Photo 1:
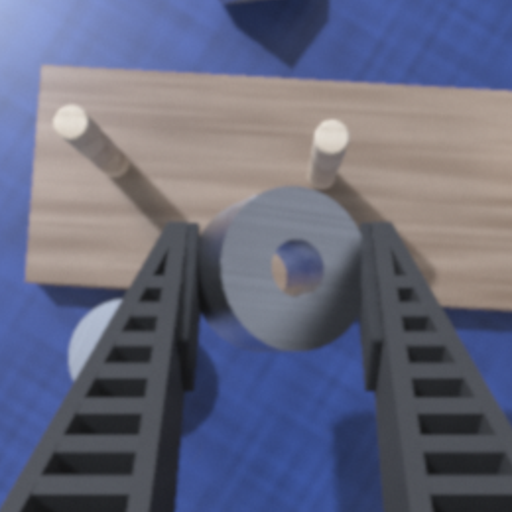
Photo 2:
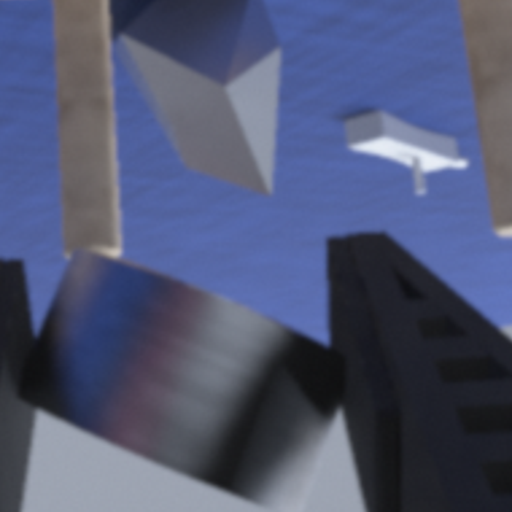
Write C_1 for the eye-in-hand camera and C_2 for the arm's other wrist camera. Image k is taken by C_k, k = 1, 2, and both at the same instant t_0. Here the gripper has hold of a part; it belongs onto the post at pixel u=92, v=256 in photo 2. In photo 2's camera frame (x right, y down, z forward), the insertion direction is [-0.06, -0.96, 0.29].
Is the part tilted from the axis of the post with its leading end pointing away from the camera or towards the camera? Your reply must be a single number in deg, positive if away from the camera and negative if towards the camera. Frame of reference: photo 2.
-4

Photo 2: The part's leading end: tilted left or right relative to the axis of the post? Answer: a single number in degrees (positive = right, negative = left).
26

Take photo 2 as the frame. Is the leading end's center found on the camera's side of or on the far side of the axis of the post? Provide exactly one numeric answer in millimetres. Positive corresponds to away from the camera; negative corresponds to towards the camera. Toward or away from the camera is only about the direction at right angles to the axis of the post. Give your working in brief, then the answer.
Photo 2: leading end at (211, 307), post at (92, 256)
Photo 1: leading end at (262, 275), post at (332, 137)
Let g be the gap along the axis, d the offset away from photo 2's camera, and s the offset to the right in photo 2
s ≈ 12.8 mm
In photo 2 it looks 5.6 mm out along the axis: 0.98 g + 0.19 d - 0.01 s = 5.6
In photo 1 it looks -29.1 mm out along the axis: 0.22 g + 0.95 d - 0.22 s = -29.1
Solving: g = 11.7 mm, d = -30.4 mm
Answer: -30.4

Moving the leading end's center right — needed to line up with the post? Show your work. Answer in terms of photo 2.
Leading end at (211, 307), post at (92, 256)
Gap along the axis ≈ 11.6 mm
Pushed straight on, it lands at (202, 193)
Its miss has a component of 112.5 px right
Scale that way ≈ 8.77 px/mm
Offset = 112.5 / 8.77 = 12.8 mm
Answer: no
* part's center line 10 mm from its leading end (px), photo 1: (285, 270)
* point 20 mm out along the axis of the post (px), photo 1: (339, 113)
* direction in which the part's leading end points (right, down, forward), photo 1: [-0.44, 0.09, 0.89]
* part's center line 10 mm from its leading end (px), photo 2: (173, 403)
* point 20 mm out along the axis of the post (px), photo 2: (100, 418)
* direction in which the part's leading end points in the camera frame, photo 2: [0.38, -0.90, 0.20]
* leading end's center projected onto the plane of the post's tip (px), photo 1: (263, 278)

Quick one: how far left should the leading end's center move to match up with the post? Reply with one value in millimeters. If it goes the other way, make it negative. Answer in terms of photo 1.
-14.4

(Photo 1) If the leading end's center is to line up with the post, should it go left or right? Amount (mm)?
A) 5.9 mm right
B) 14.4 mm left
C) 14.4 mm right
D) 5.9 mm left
C
